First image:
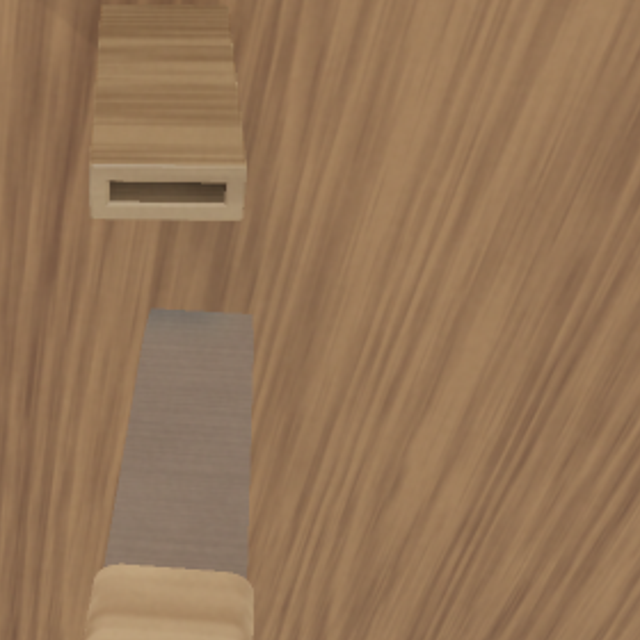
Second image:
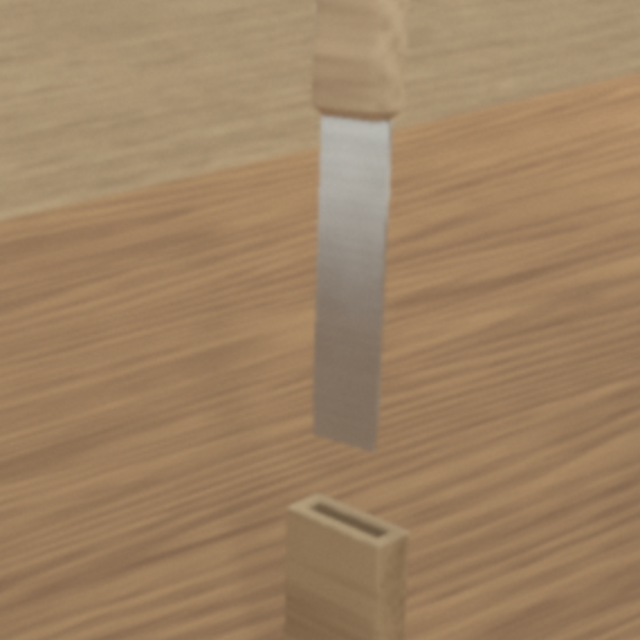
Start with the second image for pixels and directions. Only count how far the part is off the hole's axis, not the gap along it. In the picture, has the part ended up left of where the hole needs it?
Yes
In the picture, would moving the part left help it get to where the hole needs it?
No
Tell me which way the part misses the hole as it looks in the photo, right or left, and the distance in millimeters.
Left, 1 millimeter
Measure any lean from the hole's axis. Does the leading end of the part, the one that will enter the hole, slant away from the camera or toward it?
toward
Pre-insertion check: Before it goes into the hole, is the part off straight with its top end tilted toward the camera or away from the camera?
Its top end is tilted 8° away from the camera.
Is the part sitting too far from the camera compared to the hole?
No
